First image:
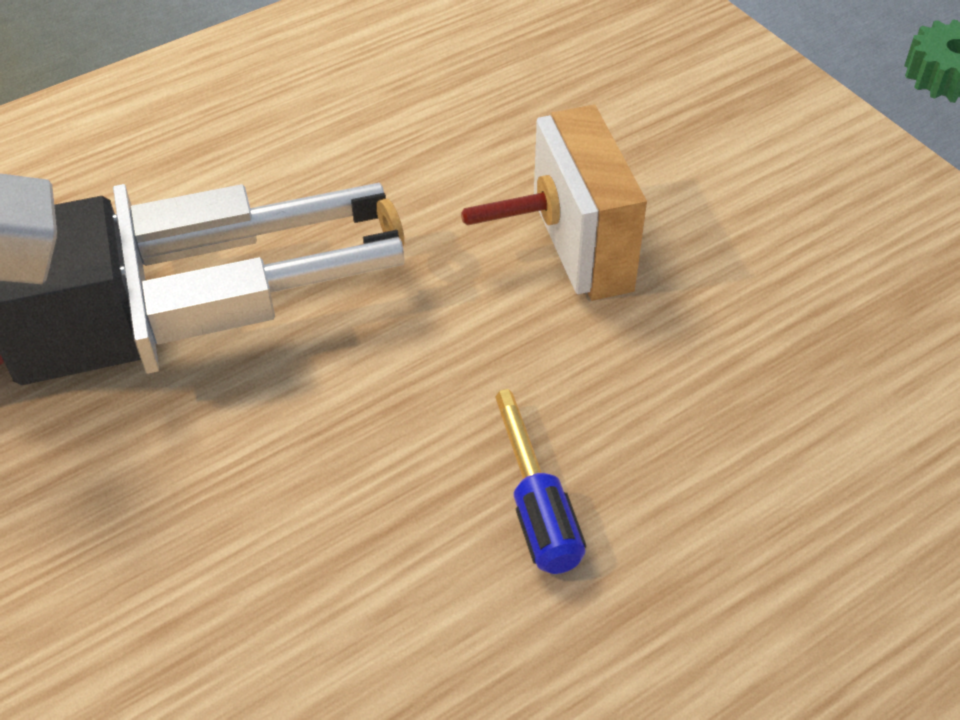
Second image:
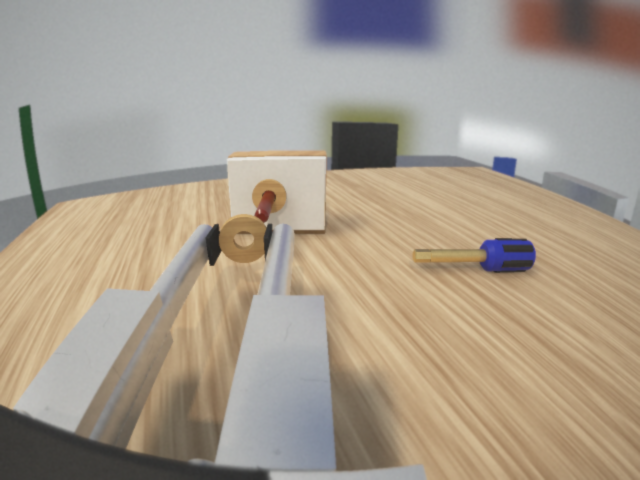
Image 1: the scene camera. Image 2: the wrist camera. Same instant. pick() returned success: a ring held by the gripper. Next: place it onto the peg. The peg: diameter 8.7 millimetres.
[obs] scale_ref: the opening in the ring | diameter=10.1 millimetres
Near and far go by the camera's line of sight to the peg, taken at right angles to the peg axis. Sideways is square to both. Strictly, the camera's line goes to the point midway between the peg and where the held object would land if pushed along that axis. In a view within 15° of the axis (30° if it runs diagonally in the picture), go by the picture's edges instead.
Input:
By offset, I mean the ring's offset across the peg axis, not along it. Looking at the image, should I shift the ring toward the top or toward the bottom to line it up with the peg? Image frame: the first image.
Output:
Shift it toward the bottom of the image.
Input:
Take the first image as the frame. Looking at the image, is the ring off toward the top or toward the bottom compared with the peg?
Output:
It's off toward the top of the image.
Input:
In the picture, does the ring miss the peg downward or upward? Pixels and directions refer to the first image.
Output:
It misses upward in the picture.
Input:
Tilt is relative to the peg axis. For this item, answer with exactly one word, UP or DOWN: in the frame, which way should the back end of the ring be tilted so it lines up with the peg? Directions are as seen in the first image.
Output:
UP
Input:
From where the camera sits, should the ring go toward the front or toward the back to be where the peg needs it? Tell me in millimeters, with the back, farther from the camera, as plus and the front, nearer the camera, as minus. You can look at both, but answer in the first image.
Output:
-1.8 mm
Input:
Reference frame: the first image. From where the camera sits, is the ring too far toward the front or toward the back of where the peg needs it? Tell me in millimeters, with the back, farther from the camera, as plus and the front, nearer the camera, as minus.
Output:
+1.8 mm
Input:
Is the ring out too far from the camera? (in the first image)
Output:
Yes
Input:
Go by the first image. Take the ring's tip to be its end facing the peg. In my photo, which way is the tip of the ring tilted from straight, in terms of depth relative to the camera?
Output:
Away from the camera
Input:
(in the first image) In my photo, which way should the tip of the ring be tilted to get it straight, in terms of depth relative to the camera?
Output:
Toward the camera
